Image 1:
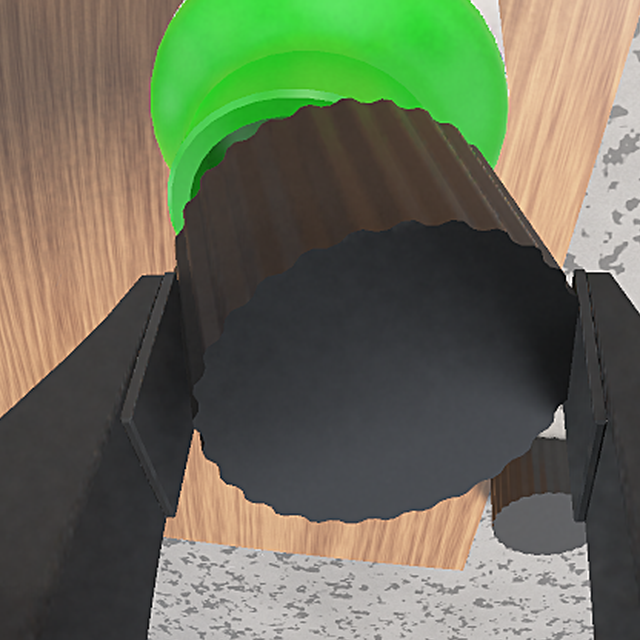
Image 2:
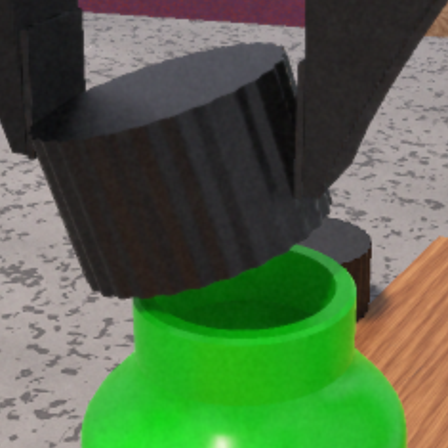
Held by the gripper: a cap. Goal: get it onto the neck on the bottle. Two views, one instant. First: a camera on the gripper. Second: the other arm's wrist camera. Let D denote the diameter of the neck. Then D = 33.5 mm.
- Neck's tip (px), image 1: (302, 216)
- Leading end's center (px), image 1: (342, 251)
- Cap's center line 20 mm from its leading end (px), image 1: (387, 369)
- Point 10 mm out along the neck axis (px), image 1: (290, 269)
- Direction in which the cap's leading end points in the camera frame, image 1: [-0.31, -0.65, 0.69]
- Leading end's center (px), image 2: (209, 237)
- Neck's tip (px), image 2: (245, 284)
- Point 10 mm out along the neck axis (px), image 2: (244, 224)
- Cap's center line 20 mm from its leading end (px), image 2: (165, 111)
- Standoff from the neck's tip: 7 mm
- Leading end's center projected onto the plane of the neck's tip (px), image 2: (210, 278)
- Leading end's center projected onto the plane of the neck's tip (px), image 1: (348, 215)
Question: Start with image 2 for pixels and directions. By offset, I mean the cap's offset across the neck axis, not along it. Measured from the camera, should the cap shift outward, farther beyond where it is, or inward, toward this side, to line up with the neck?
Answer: Inward
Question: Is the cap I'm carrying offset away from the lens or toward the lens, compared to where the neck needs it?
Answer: It's offset away from the lens.
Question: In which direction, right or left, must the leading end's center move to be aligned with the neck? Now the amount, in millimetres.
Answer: Right, 5 mm
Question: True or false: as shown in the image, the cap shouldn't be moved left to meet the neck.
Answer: True
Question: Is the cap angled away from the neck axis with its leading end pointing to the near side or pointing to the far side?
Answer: Near side
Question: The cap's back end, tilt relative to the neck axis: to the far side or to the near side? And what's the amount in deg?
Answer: Far side, 5°
